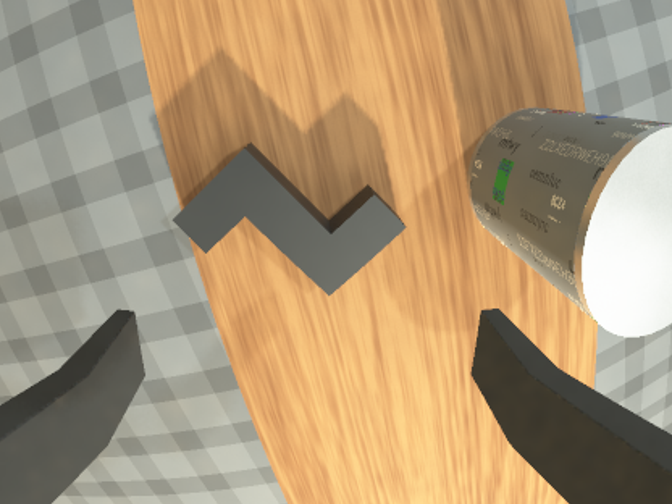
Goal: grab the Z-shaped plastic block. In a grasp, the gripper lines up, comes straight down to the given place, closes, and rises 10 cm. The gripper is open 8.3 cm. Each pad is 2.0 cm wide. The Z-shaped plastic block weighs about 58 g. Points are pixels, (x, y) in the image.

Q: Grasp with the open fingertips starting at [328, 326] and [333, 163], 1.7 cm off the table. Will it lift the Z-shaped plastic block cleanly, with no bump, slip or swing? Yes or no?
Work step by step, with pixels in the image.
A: Way in: clear.
The fingers overlap it by 0.5 cm from their tips.
Width at the pads: 4.1 cm
Once gripped, the pads press on it about 20° from head-on.
Weight: about 58 g
Center of mass: [289, 218], 2.5 cm horizontally from the middle of where it's gripped
The pads can hold that.
Answer: Yes
